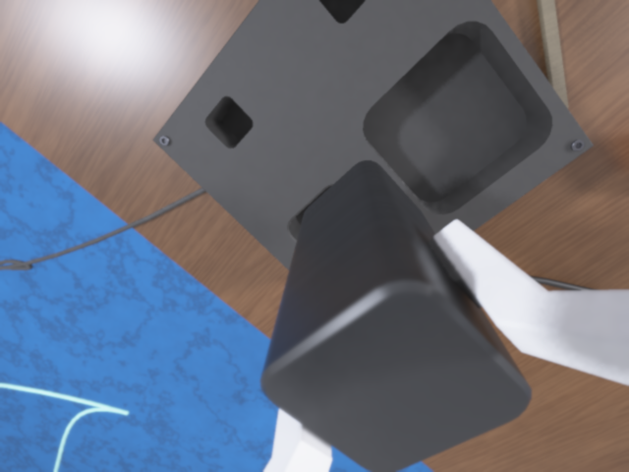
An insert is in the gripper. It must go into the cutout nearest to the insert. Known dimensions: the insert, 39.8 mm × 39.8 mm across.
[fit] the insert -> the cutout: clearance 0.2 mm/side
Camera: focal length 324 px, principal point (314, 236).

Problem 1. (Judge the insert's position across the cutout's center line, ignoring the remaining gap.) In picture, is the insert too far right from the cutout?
Yes
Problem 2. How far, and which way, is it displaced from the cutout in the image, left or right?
13.5 mm right
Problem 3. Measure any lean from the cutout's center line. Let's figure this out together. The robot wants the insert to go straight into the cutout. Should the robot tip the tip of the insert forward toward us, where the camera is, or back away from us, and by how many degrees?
Back away from us, 4 degrees.
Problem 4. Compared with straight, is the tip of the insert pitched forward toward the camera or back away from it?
The tip is pitched forward toward the camera.
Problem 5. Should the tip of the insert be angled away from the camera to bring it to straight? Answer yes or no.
yes
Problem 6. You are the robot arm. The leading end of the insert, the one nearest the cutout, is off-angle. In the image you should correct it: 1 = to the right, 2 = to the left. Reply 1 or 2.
1
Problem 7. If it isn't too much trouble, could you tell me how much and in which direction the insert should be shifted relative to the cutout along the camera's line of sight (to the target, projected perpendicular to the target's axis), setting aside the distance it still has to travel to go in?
20.0 mm away from the camera
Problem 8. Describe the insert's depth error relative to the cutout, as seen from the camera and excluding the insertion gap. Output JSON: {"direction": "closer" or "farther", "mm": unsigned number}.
{"direction": "closer", "mm": 20.0}
